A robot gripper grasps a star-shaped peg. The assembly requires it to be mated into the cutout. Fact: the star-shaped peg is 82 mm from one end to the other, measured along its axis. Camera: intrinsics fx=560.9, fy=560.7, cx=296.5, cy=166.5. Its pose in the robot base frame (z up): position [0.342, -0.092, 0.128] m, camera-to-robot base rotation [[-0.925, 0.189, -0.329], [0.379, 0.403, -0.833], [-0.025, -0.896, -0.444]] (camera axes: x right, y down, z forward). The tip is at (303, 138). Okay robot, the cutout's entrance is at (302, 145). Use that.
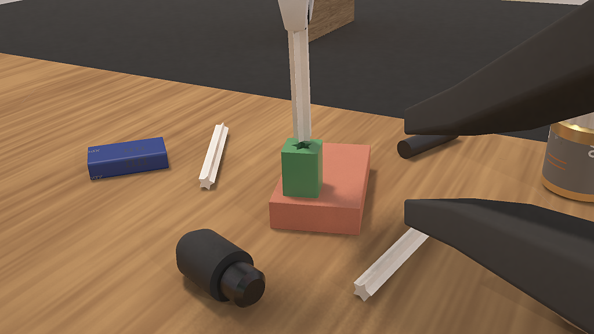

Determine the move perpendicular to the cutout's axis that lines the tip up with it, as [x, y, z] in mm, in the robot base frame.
[2.0, 3.4, 0.0]
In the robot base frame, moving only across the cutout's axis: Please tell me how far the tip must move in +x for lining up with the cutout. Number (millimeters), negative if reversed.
2.0
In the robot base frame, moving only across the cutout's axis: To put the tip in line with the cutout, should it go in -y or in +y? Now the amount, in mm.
+y, 3.4 mm
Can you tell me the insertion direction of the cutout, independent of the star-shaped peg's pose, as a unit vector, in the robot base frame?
[0.00, 0.00, -1.00]
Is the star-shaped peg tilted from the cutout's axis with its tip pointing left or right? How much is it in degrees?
Right, 1°
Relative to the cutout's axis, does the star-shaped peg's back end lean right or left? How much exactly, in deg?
Left, 1°
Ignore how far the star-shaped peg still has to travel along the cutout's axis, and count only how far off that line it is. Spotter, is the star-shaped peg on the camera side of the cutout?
No
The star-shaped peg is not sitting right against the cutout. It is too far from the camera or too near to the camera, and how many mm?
Too far from the camera, by 3.9 mm.
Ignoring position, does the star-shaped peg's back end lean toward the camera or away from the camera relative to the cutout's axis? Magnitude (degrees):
Toward, 8°
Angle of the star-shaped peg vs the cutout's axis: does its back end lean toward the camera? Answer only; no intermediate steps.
Yes
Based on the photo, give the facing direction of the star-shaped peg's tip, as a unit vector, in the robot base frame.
[-0.07, -0.11, -0.99]
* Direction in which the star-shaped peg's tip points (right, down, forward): [0.04, 0.83, 0.56]
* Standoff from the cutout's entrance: 2.4 mm
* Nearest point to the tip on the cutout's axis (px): (302, 141)
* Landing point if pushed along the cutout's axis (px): (303, 142)
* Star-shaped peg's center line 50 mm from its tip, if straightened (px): (300, 37)
